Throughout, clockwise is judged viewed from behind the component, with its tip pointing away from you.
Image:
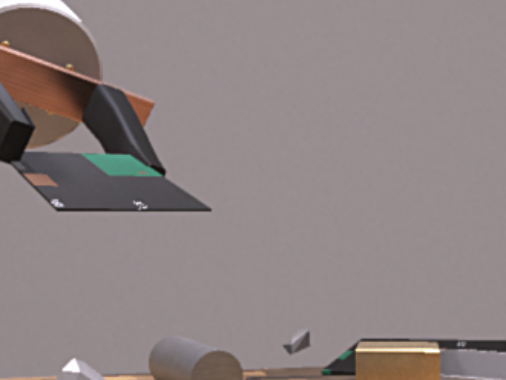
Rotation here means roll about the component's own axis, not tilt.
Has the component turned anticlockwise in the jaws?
no
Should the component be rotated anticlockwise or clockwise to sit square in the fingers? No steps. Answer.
anticlockwise
